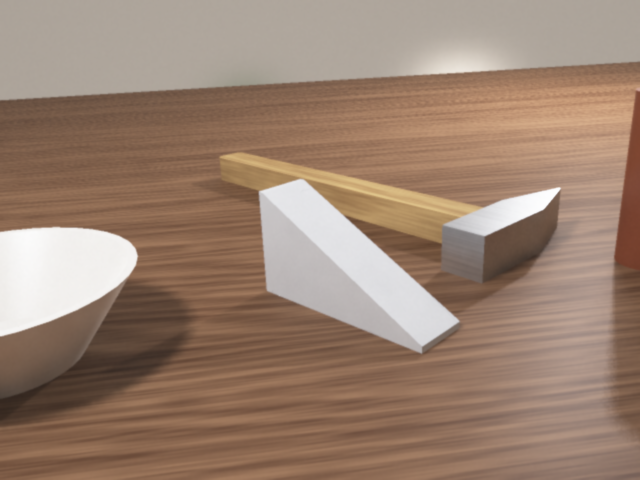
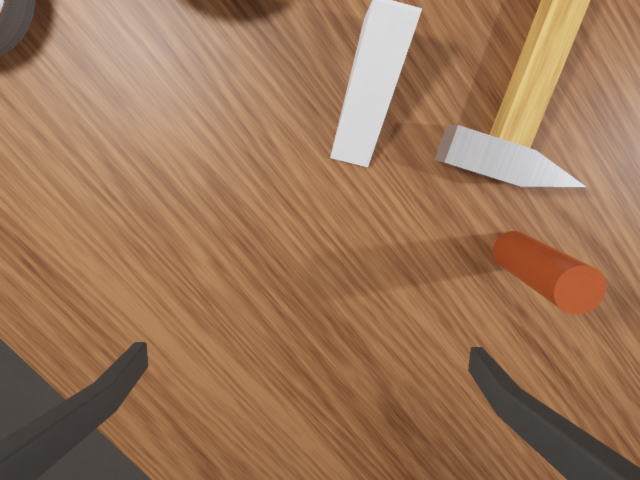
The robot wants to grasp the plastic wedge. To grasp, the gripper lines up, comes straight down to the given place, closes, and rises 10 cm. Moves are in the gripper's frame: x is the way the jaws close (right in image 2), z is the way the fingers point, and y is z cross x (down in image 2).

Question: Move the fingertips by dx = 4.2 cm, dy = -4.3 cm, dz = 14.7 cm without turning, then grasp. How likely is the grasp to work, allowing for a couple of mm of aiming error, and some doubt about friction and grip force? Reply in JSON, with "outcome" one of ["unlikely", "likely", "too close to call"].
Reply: {"outcome": "unlikely"}
